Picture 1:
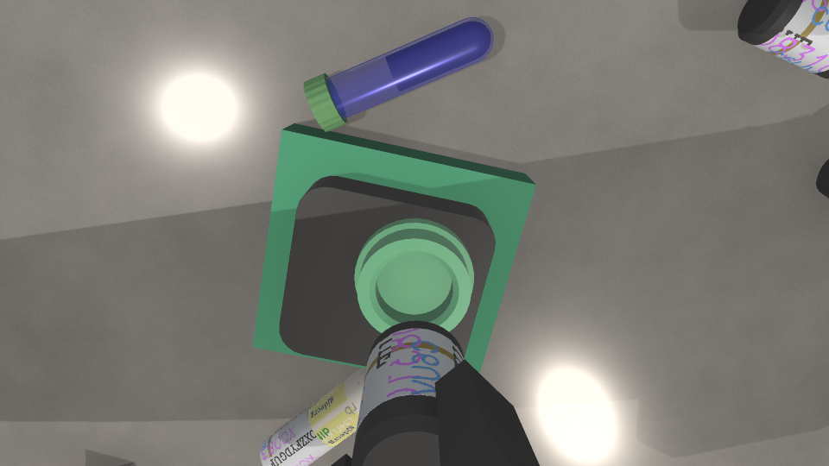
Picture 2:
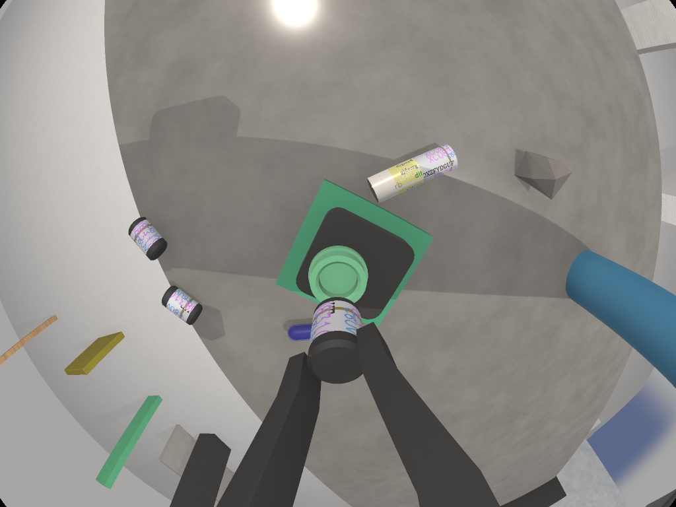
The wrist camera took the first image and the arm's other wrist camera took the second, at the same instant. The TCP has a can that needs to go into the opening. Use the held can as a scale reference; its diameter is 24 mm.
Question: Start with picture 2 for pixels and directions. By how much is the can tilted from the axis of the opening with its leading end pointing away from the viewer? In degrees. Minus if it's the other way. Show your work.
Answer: Leading end at (337, 315)
30 mm back along its center line: (337, 352)
If it were straight, that would be at (337, 353)
The difference has a component of 0.3 px toward the viewer
At about 1.82 px/mm, that's 0.3 / 1.82 = 0.2 mm
Its rear end leans asin(0.2 / 30) = 0° that way
Answer: 0
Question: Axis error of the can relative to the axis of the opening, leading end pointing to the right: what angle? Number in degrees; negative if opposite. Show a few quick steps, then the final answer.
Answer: Leading end at (337, 315)
30 mm back along its center line: (337, 352)
If it were straight, that would be at (337, 353)
The difference has a component of 0.3 px to the right
At about 2.43 px/mm, that's 0.3 / 2.43 = 0.1 mm
Its rear end leans asin(0.1 / 30) = 0° that way
Answer: 0
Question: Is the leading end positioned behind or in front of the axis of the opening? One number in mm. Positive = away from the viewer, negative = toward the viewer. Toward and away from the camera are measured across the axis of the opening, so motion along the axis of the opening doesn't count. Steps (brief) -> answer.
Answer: Picture 2: leading end at (337, 315), opening at (338, 282)
Picture 1: leading end at (416, 359), opening at (414, 292)
Let g be the gap along the axis, d the offset away from picture 2's camera, and s the offset to the right in picture 2
s ≈ -0.8 mm
In picture 2 it looks 17.0 mm out along the axis: 0.41 g + 0.91 d = 17.0
In picture 1 it looks 16.7 mm out along the axis: 0.42 g - 0.88 d + 0.23 s = 16.7
Solving: g = 40.8 mm, d = 0.3 mm
Answer: 0.3
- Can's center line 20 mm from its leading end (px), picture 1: (416, 410)
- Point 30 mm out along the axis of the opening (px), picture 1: (413, 339)
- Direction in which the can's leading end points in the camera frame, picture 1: [0.00, -0.32, 0.95]
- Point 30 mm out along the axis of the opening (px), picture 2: (338, 305)
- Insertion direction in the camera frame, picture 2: [0.00, -0.31, 0.95]
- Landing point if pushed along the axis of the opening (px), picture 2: (337, 283)
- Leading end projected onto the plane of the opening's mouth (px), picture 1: (416, 291)
